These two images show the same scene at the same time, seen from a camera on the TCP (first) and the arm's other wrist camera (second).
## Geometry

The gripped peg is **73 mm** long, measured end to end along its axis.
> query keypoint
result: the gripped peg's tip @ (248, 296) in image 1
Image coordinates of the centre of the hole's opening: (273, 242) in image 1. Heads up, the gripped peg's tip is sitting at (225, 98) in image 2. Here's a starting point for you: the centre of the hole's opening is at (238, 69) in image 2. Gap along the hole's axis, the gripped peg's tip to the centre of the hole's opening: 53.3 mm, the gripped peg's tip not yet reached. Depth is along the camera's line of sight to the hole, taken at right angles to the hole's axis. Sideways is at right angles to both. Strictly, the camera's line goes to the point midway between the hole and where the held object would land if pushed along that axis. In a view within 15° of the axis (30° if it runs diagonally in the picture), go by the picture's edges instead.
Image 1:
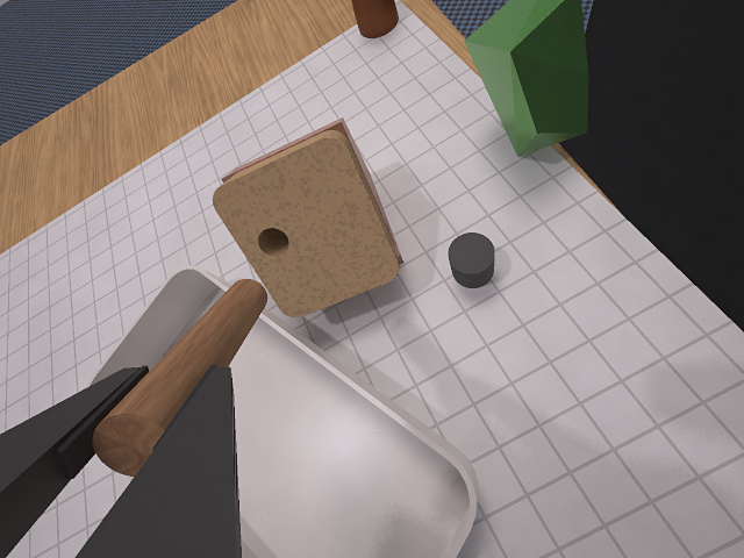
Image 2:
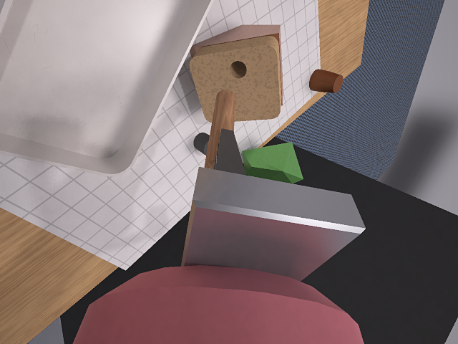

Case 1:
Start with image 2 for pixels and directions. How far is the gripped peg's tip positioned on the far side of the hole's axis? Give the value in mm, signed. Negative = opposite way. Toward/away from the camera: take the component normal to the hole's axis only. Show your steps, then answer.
Image 2: tip at (225, 98), hole at (238, 69)
Image 1: tip at (248, 296), hole at (273, 242)
Let g be the gap along the axis, d the offset away from image 2's camera, and s the offset to the right in image 2
s ≈ 0.3 mm
In image 2 it looks 21.2 mm out along the axis: 0.38 g + 0.92 d = 21.2
In image 1 it looks 22.1 mm out along the axis: 0.42 g - 0.3 d - 0.86 s = 22.1
Solving: g = 53.8 mm, d = 0.8 mm
So: +0.8

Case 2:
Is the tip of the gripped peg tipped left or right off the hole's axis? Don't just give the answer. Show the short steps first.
Tip at (225, 98)
30 mm back along its center line: (223, 121)
If it were straight, that would be at (216, 120)
The difference has a component of 7.1 px right
At about 1.58 px/mm, that's 7.1 / 1.58 = 4.5 mm
Its back end leans asin(4.5 / 30) = 9° that way, so its tip points left
So: Left
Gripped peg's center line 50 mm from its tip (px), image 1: (188, 373)
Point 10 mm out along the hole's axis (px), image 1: (269, 250)
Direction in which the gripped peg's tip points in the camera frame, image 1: [-0.03, -0.30, 0.95]
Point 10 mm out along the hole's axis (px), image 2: (236, 74)
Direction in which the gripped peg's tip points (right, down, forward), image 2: [0.05, -0.70, 0.71]
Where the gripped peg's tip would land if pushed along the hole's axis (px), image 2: (238, 70)
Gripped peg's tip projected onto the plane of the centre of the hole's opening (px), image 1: (275, 242)

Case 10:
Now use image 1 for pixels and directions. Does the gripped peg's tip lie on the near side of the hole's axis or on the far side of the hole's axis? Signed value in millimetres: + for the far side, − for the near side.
-0.6
